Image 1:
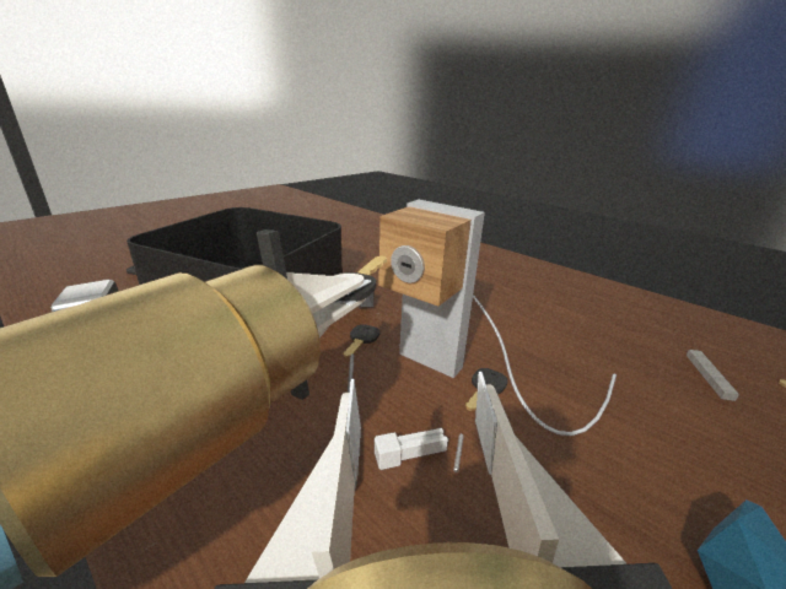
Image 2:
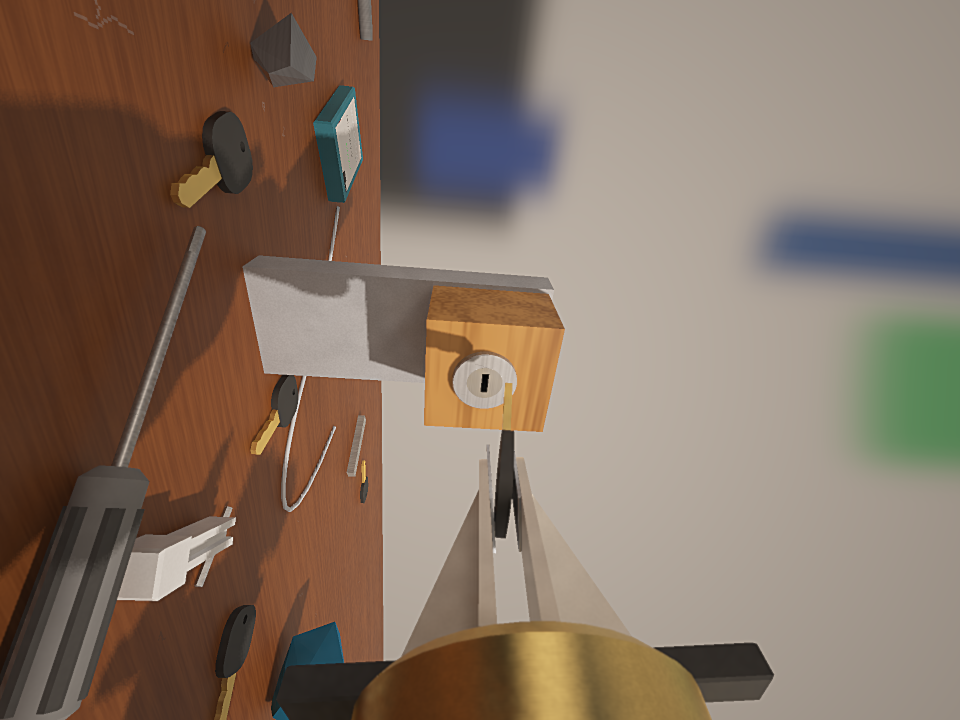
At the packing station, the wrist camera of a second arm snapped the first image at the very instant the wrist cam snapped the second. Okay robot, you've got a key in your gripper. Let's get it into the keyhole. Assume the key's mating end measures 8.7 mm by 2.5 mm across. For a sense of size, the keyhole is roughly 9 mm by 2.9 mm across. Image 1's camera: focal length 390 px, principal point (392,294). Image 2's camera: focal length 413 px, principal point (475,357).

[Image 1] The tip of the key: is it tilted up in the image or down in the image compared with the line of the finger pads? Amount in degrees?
up, 7°

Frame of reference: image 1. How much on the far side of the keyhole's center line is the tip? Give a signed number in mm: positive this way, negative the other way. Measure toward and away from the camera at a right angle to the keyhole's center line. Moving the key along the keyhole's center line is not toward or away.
3

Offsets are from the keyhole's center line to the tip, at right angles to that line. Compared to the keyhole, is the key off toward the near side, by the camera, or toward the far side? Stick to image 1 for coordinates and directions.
Toward the far side, 3 mm.

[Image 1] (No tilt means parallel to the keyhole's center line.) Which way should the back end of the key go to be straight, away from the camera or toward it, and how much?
Away from the camera, 4 degrees.

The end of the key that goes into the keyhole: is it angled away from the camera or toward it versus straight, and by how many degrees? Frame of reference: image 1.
Away from the camera, 4°

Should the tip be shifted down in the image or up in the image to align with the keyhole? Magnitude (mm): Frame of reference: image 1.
down, 11 mm

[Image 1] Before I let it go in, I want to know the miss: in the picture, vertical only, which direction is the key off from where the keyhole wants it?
Up

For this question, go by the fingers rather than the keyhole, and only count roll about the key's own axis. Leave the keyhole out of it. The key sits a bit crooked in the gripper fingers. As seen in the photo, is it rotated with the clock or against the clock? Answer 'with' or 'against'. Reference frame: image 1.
with

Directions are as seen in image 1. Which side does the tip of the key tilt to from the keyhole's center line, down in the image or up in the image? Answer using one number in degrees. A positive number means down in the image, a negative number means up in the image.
-10

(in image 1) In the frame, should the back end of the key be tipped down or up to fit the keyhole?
up
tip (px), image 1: (383,257)
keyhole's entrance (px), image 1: (406,265)
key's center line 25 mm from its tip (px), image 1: (364,274)
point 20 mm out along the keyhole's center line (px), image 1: (388,274)
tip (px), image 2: (508,386)
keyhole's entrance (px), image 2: (484,383)
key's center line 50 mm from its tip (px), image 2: (502,510)
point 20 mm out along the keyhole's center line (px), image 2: (486,413)
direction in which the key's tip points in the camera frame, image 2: [0.09, -0.63, 0.77]
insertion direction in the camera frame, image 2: [-0.02, -0.51, 0.86]
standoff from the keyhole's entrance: 14 mm
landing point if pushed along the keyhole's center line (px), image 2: (505,365)
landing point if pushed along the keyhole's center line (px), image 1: (396,252)
